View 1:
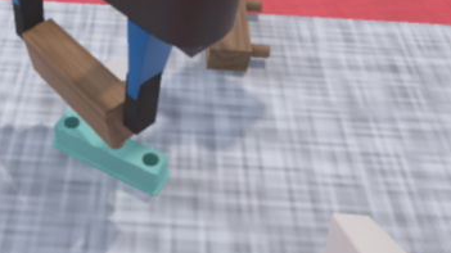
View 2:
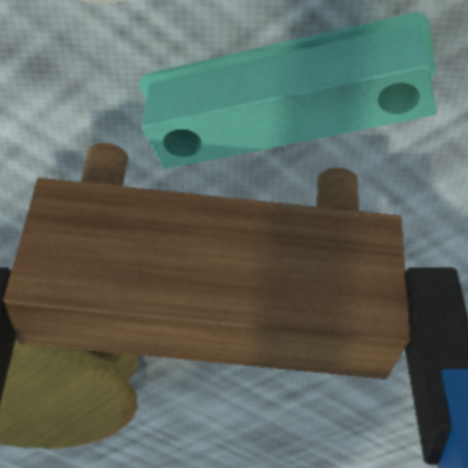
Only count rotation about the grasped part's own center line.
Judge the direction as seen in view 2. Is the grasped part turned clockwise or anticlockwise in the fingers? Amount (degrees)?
clockwise, 5 deg
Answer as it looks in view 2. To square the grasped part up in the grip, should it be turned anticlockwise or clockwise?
anticlockwise
